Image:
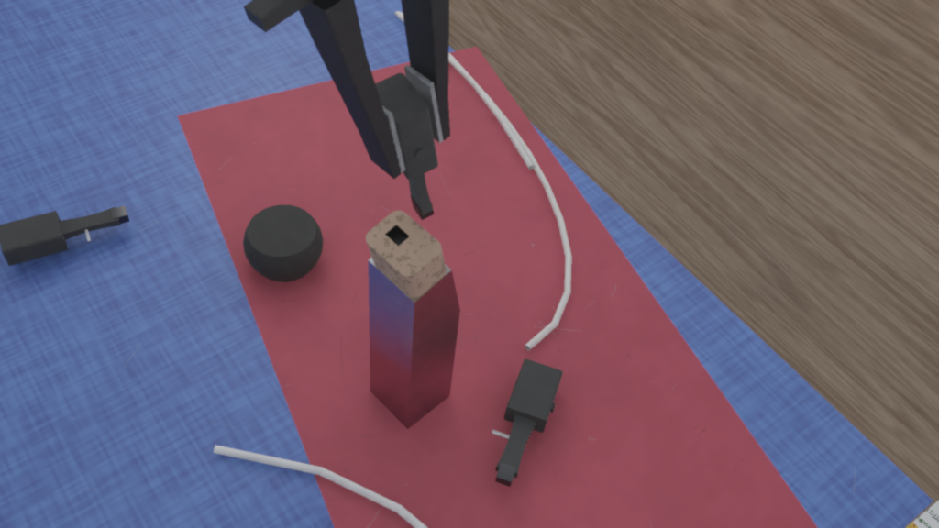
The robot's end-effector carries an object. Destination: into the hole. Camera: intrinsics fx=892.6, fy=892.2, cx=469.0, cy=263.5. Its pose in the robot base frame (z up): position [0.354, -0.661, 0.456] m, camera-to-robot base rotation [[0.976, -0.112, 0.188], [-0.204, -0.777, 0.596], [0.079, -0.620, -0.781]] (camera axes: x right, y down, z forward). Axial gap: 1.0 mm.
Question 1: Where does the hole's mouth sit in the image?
[397, 235]
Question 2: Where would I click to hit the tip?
[423, 211]
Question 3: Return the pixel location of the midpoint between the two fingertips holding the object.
[410, 147]
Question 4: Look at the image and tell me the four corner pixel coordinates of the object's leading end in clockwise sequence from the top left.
[413, 208], [425, 202], [433, 214], [421, 220]
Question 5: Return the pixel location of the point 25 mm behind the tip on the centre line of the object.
[416, 177]
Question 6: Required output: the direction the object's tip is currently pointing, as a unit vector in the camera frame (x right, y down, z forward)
[0.09, 0.54, 0.83]
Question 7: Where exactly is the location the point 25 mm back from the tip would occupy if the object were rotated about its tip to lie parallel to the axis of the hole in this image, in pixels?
[416, 180]
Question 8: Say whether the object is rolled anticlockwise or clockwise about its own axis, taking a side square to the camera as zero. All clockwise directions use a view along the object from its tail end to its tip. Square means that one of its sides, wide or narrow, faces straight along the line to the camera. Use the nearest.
Anticlockwise
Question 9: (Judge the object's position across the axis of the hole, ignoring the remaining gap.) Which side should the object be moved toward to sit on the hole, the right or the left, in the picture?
left
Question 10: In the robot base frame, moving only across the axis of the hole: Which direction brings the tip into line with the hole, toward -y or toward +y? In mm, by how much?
8.7 mm -y
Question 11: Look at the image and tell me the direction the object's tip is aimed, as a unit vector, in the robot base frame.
[0.18, 0.06, -0.98]
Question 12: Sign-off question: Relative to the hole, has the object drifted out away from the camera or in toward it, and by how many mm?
Out away from the camera, 8.2 mm
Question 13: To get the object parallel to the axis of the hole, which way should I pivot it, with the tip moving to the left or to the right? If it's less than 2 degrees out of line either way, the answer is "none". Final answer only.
none
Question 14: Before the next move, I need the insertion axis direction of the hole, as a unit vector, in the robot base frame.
[0.19, 0.12, -0.97]
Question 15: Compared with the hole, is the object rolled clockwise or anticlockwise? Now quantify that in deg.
14 degrees clockwise
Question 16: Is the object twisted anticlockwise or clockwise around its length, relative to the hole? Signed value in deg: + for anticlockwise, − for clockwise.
-14
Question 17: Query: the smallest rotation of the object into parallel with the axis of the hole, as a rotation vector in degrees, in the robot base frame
[4, -1, 1]
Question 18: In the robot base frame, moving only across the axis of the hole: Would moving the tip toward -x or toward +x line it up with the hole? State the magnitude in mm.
13.6 mm -x
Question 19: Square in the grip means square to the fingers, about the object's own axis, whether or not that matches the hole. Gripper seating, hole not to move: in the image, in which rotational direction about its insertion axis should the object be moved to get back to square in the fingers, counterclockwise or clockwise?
Counterclockwise
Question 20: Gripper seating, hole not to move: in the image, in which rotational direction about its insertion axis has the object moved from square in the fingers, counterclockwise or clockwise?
Clockwise
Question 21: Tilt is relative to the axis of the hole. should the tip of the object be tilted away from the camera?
yes
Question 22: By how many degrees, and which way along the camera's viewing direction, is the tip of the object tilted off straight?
4° toward the camera
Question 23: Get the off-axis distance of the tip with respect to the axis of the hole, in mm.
16.6
